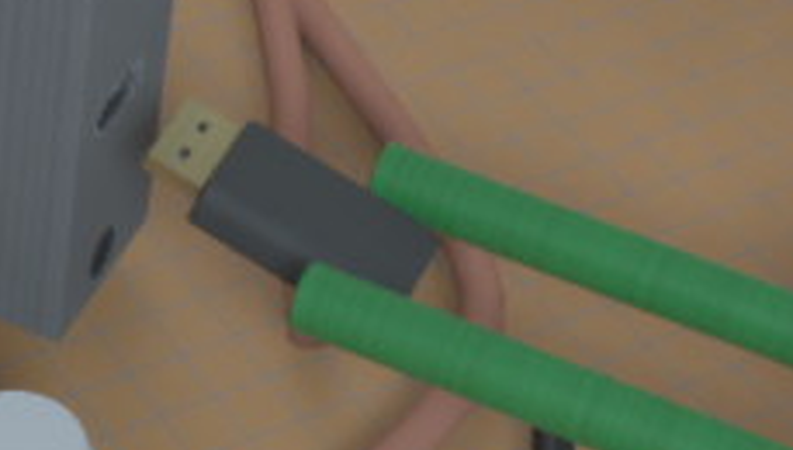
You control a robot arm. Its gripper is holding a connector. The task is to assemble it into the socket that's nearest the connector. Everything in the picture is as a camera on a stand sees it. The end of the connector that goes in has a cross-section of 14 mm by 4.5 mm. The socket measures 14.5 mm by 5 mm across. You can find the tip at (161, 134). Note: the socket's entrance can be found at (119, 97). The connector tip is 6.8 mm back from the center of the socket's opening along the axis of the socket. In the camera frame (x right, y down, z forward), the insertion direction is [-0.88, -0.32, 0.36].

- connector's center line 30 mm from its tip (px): (350, 250)
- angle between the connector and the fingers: 15°
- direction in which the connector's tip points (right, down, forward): [-0.84, -0.51, 0.18]
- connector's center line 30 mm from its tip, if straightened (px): (364, 211)
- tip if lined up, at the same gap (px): (164, 114)
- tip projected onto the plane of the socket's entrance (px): (117, 117)
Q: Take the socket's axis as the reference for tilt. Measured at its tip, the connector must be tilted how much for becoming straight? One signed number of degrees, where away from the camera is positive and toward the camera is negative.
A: +11°
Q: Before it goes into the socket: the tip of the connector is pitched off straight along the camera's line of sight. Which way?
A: Toward the lens
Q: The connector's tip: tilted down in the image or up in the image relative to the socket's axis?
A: up
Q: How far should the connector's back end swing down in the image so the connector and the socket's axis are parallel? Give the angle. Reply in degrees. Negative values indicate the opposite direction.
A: -11
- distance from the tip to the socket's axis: 3.6 mm
